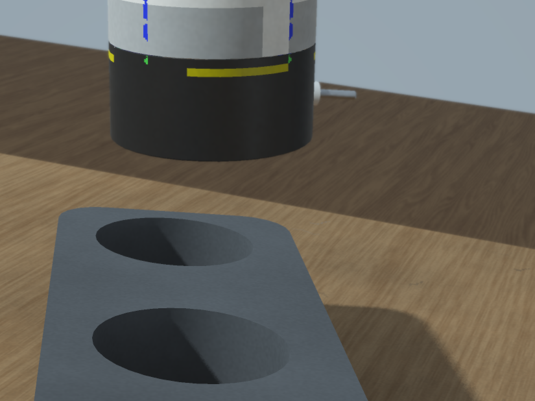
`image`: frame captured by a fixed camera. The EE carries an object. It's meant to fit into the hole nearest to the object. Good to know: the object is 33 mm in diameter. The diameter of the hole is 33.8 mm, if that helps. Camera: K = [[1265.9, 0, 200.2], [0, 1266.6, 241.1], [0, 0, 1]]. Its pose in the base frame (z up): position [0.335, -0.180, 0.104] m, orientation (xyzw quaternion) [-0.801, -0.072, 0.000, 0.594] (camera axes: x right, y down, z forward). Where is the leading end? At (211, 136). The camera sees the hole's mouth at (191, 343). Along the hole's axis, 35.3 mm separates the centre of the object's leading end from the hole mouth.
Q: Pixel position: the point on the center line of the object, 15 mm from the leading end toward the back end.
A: (212, 44)

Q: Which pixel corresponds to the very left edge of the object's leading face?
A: (111, 134)

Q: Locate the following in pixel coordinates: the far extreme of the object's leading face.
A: (213, 112)

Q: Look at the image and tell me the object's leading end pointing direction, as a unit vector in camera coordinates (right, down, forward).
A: [0.00, 0.94, 0.33]

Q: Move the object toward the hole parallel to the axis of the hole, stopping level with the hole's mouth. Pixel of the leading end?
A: (193, 336)

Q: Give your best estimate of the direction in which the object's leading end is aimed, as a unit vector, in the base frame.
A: [0.08, 0.04, -1.00]

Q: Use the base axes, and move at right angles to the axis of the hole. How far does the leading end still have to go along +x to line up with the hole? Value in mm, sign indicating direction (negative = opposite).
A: 0

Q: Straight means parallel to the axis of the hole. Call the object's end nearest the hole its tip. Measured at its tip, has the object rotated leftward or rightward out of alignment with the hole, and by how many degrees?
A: Rightward, 5°

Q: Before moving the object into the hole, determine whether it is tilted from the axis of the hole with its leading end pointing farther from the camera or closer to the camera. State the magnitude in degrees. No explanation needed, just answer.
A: 2° farther

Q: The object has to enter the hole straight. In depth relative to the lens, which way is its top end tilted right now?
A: Toward the lens

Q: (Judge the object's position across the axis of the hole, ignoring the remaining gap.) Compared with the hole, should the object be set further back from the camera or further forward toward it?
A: Further forward

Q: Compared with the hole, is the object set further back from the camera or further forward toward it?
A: Further back
